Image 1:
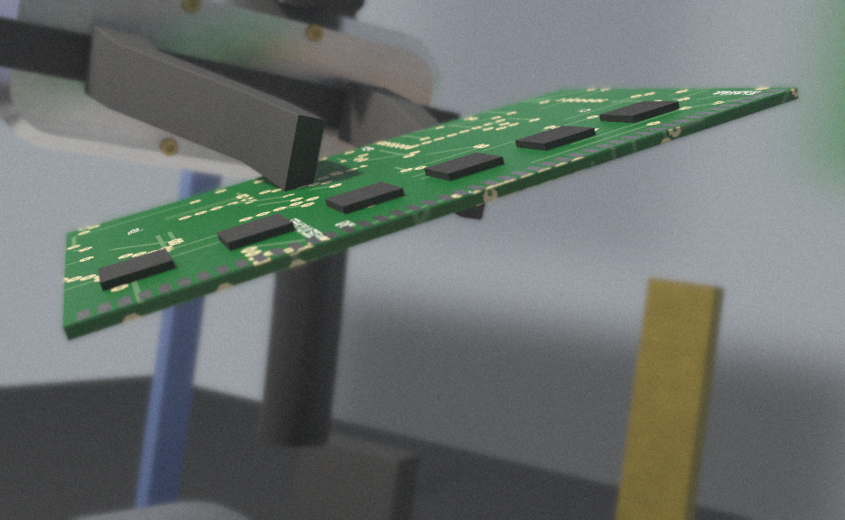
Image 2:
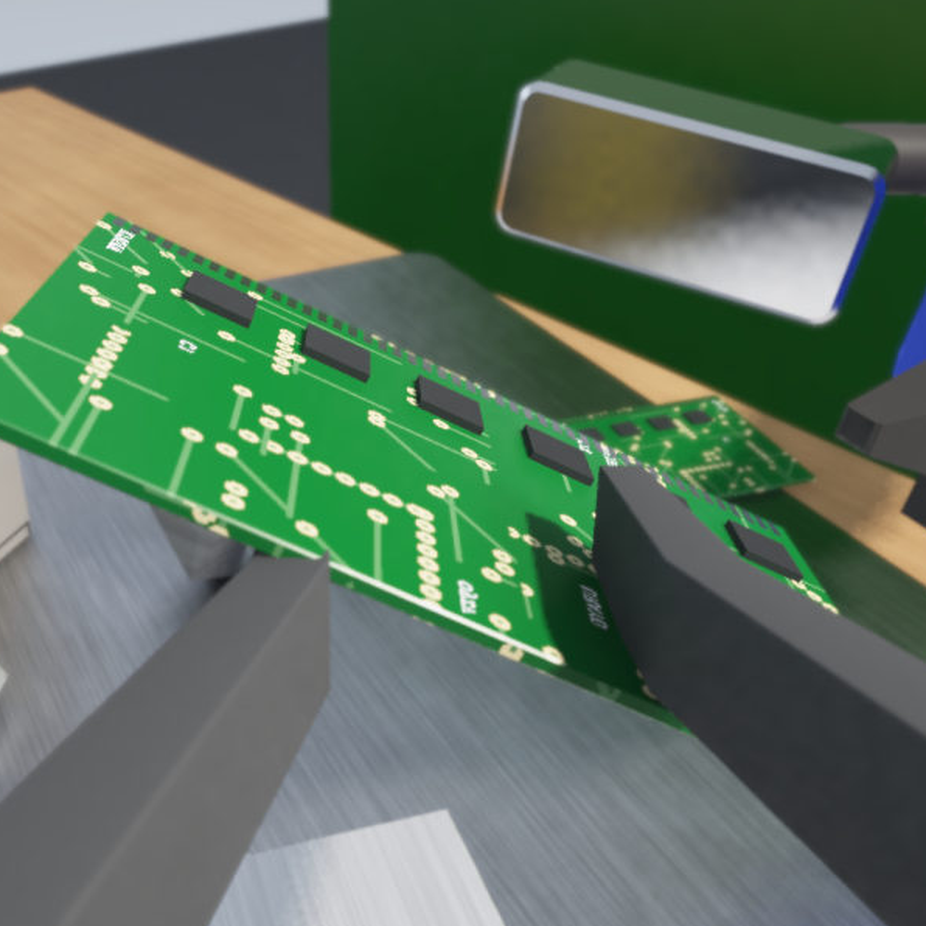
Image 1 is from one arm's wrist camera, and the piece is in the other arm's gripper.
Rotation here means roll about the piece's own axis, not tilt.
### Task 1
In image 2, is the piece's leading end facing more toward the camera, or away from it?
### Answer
Away
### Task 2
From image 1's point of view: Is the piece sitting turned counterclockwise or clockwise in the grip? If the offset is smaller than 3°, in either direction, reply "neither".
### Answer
Counterclockwise
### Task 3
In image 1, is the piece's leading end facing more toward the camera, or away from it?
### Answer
Toward
